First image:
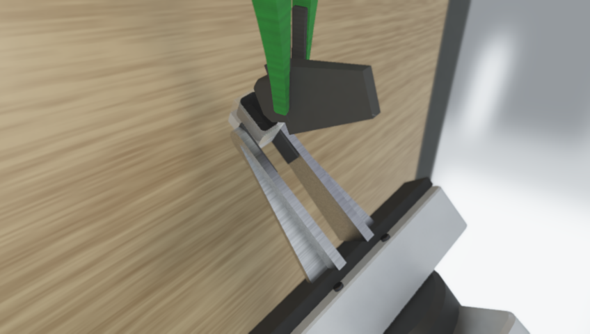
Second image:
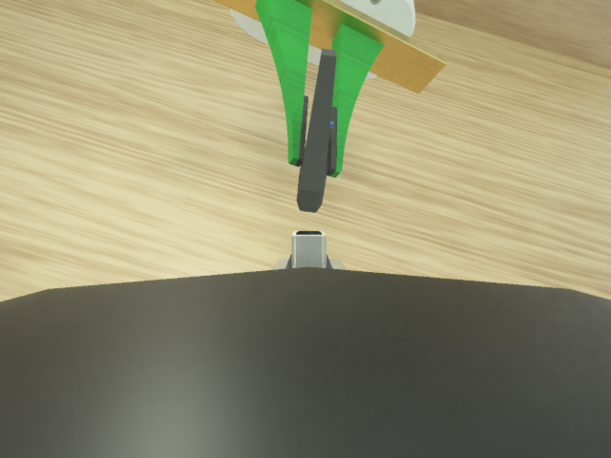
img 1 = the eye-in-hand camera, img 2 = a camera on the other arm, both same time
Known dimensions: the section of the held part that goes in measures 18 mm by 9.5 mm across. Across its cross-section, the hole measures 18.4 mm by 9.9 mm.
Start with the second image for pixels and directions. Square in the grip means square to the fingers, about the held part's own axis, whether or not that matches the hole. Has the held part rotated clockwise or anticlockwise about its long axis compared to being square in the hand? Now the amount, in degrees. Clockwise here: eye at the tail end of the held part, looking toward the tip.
12 deg clockwise

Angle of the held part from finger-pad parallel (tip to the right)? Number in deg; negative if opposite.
+15

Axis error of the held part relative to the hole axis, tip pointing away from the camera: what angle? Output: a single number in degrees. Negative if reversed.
+32

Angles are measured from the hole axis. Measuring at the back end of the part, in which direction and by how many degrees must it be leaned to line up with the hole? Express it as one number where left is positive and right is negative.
+7°

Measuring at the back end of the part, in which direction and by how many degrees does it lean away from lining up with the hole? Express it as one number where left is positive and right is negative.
-7°

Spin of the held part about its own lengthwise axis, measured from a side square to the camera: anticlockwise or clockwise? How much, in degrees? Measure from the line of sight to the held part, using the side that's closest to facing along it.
1 deg anticlockwise

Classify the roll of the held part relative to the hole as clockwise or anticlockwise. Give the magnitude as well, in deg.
1 deg clockwise

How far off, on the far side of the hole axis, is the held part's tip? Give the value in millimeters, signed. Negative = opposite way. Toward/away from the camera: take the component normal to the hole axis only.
0.0
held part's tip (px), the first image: (265, 98)
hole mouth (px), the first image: (259, 111)
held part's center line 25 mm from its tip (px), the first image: (307, 96)
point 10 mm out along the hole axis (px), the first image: (264, 100)
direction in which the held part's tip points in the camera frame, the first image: [-0.66, -0.14, 0.74]
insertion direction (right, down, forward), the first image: [-0.31, 0.26, 0.91]
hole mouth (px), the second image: (308, 232)
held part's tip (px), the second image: (308, 202)
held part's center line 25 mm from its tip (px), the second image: (317, 140)
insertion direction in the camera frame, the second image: [0.00, 1.00, 0.09]
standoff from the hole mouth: 11.8 mm
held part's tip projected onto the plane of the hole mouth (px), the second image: (308, 232)
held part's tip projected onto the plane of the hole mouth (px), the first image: (259, 111)
